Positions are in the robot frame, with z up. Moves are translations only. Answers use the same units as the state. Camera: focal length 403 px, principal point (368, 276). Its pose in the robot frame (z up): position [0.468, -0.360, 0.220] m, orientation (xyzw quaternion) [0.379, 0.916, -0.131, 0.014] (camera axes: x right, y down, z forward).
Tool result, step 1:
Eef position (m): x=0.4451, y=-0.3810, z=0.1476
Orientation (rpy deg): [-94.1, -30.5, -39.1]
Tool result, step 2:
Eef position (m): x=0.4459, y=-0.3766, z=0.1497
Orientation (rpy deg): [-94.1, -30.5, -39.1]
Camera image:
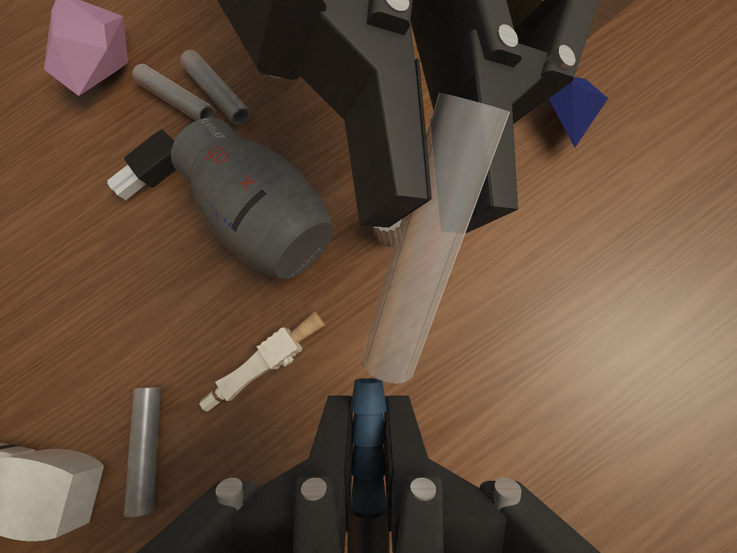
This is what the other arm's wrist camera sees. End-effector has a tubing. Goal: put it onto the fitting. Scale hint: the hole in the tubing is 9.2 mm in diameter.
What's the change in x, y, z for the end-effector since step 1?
x=0.0008, y=0.0044, z=0.0021
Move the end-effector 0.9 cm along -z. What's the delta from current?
x=0.0000, y=0.0000, z=-0.0090
